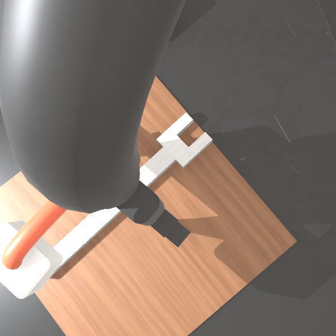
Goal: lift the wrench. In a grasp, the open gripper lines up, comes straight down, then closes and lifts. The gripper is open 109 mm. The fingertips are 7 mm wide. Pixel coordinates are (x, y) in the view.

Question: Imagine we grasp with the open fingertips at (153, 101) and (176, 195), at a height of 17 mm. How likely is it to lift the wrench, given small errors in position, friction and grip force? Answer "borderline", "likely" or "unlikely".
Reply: unlikely
